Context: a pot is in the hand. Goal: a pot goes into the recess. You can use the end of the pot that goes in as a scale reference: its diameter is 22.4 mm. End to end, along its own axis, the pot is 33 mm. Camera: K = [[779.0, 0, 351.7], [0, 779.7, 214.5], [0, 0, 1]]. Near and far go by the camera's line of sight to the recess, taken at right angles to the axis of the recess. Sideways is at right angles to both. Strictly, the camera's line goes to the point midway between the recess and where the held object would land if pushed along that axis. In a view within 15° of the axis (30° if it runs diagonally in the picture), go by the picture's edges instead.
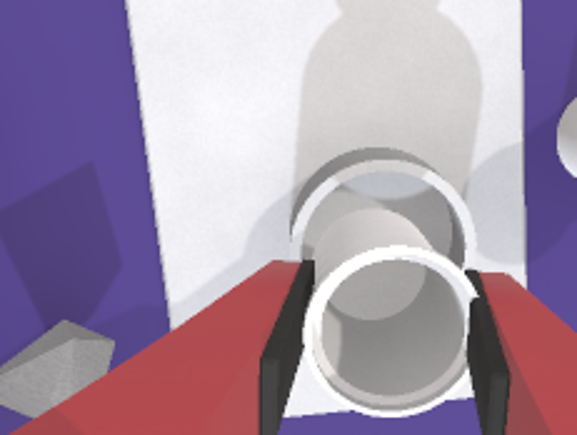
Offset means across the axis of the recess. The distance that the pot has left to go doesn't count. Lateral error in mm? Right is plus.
-3.2 mm
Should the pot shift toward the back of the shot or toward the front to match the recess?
Toward the back
